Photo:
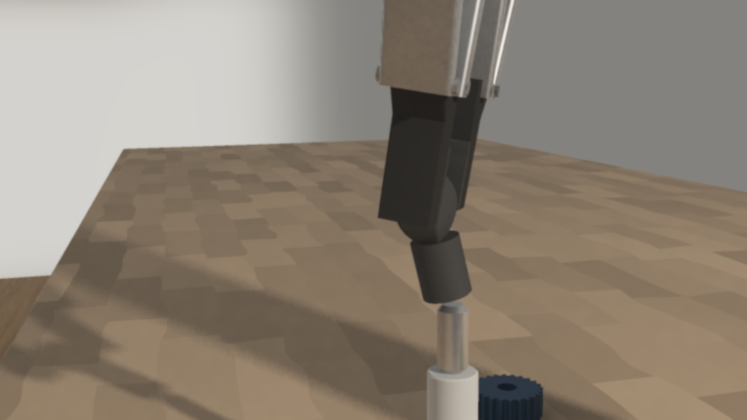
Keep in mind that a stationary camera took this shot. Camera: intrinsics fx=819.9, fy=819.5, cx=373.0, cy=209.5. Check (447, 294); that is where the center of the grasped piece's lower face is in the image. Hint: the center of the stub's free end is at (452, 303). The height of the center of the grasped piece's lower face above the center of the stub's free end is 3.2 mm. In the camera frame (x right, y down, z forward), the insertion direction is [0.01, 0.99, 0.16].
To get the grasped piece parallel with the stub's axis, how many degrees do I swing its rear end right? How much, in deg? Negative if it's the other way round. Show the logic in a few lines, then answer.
Bottom at (447, 294)
20 mm back along its center line: (434, 240)
If it were straight, that would be at (447, 238)
The difference has a component of 12.8 px left
At about 2.93 px/mm, that's 12.8 / 2.93 = 4.4 mm
Its rear end leans asin(4.4 / 20) = 13° that way, so its bottom points right
Answer: +13
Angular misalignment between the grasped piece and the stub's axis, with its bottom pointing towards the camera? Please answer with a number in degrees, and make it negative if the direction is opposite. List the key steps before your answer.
Bottom at (447, 294)
20 mm back along its center line: (434, 240)
If it were straight, that would be at (447, 238)
The difference has a component of 0.6 px closer to the camera
At about 0.58 px/mm, that's 0.6 / 0.58 = 1.0 mm
Its rear end leans asin(1.0 / 20) = 3° that way, so its bottom points farther from the camera
Answer: -3
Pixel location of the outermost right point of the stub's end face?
(463, 304)
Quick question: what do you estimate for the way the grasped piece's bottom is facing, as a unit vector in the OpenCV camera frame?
[0.24, 0.95, 0.19]
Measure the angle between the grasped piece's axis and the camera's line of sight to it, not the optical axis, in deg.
72
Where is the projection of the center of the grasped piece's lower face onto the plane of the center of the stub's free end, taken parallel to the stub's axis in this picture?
(447, 303)
